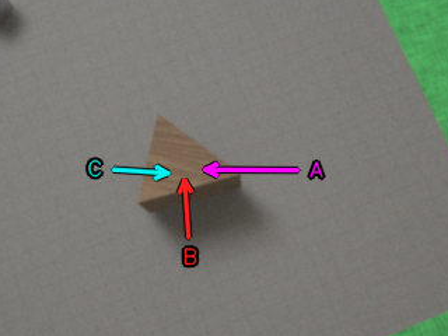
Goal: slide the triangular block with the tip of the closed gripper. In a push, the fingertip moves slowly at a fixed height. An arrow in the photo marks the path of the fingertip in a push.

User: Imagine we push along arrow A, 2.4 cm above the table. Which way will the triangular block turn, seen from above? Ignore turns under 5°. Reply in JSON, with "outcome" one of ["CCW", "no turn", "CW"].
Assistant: {"outcome": "CW"}
